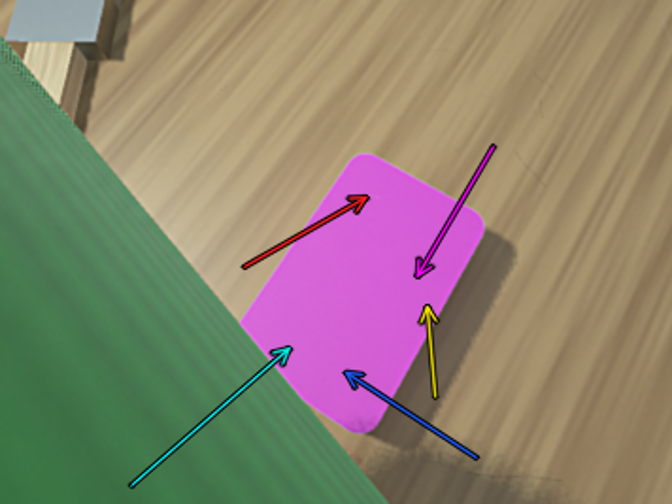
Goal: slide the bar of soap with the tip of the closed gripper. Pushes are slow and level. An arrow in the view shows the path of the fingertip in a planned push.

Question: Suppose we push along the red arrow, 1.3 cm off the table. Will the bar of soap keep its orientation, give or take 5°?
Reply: No
